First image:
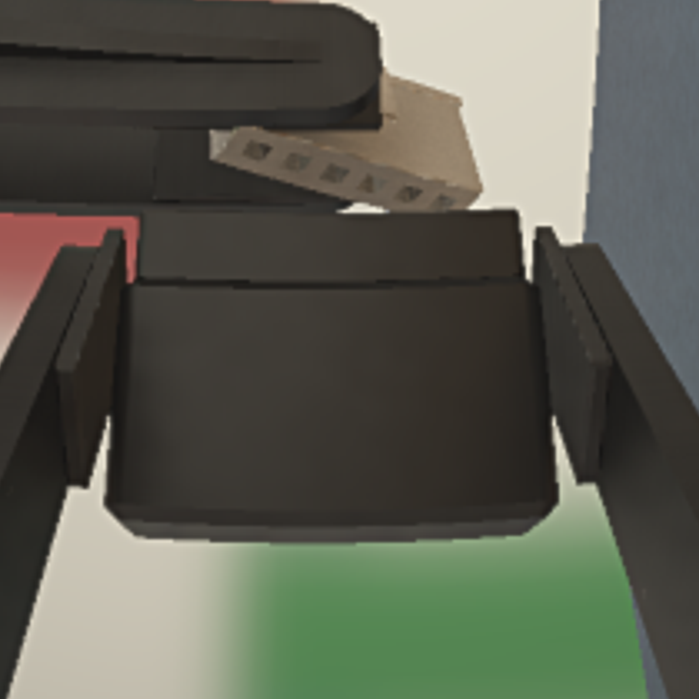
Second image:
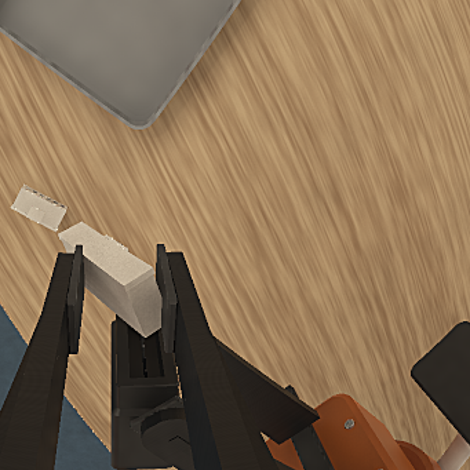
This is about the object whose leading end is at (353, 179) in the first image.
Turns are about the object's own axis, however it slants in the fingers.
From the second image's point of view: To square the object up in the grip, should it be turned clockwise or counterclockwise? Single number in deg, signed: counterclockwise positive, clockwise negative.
-31
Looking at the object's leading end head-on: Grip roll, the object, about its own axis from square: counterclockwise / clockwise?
Clockwise
